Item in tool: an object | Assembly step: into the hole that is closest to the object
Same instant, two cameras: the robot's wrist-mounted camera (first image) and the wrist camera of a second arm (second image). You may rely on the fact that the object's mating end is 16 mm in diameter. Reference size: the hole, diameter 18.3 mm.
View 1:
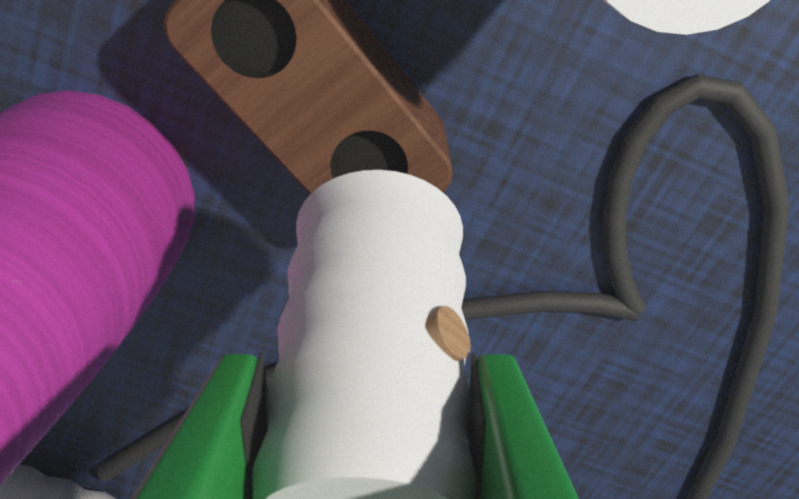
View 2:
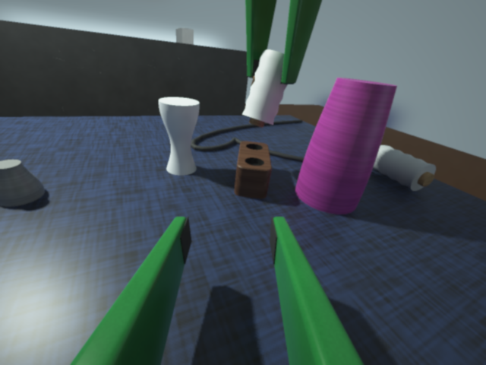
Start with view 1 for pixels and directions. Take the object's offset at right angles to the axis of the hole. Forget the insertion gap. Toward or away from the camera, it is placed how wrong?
Too far away from the camera
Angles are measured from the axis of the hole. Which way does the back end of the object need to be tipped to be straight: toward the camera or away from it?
The back end needs to be tipped toward the camera.
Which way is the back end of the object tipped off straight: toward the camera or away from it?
The back end is tipped away from the camera.
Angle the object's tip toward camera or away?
away
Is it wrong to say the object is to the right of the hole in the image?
No
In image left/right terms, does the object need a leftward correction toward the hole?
Yes
